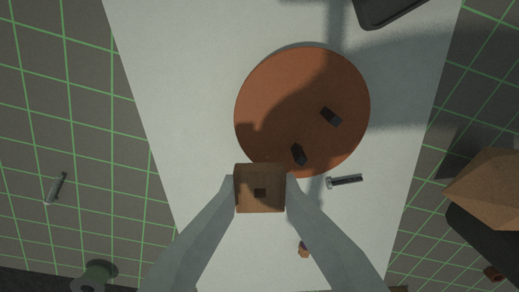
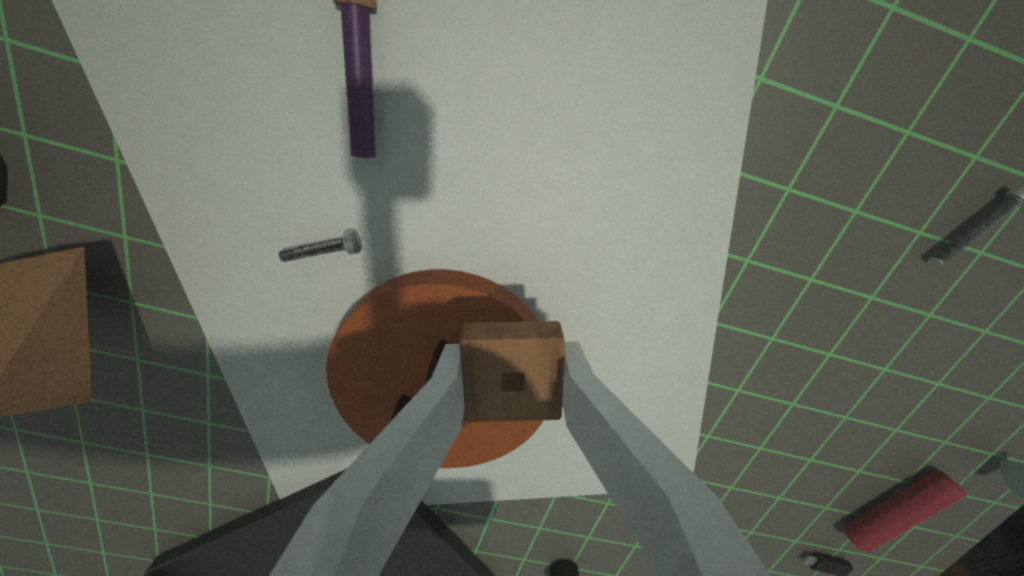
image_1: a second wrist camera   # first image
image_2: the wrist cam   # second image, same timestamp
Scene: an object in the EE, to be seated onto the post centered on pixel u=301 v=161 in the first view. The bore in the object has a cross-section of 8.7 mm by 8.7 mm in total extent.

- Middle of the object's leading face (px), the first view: [259, 183]
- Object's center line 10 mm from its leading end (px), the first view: [259, 190]
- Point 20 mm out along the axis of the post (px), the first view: [306, 175]
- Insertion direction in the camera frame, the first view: [-0.01, -0.42, 0.91]
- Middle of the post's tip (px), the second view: [435, 381]
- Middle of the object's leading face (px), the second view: [512, 362]
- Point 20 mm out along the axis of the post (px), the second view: [427, 413]
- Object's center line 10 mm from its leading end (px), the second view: [512, 377]
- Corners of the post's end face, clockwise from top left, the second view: [432, 372], [447, 379], [438, 390], [424, 383]
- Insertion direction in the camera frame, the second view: [-0.01, -0.42, 0.91]
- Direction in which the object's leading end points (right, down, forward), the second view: [-0.01, -0.42, 0.91]
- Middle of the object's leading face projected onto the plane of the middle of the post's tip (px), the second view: [512, 351]
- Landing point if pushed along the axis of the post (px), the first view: [259, 177]

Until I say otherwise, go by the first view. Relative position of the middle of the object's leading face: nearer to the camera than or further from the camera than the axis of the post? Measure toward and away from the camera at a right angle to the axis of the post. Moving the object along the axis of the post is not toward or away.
Further

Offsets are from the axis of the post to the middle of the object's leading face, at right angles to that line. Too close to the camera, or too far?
Too far.

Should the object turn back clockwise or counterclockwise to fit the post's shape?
clockwise

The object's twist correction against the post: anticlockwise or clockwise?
The twist correction is clockwise.

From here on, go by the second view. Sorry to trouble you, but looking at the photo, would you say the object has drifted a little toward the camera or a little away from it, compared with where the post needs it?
toward

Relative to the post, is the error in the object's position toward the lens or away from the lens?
Toward the lens
